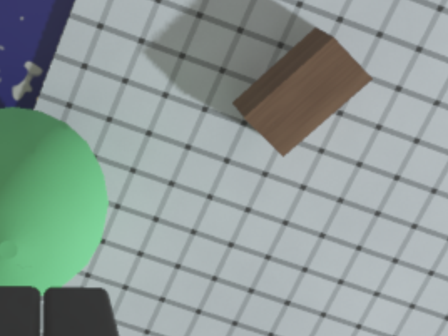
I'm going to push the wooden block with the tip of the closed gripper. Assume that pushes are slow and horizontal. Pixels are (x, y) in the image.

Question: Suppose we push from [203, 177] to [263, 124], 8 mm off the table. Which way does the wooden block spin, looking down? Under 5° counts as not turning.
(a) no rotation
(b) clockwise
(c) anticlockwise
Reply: a
